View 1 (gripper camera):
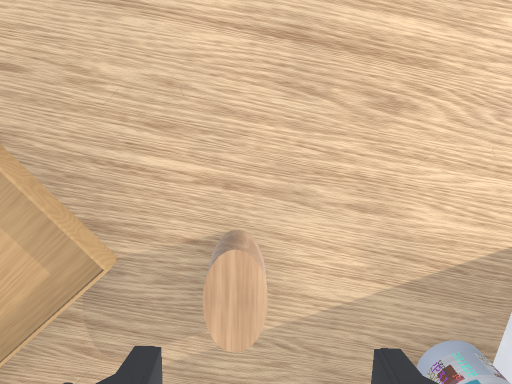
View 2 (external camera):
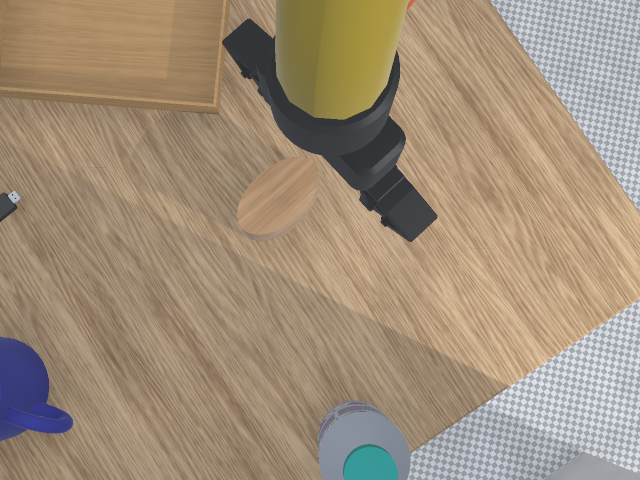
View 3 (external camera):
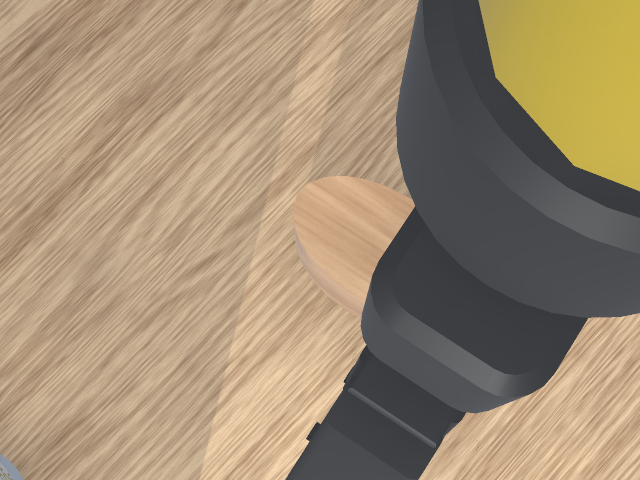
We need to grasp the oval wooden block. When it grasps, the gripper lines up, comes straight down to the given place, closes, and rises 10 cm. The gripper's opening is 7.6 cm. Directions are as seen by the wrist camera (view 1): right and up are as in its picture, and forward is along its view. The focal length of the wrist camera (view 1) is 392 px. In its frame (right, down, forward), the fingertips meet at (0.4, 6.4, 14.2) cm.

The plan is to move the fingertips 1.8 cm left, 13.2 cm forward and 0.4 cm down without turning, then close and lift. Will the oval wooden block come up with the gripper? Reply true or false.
true
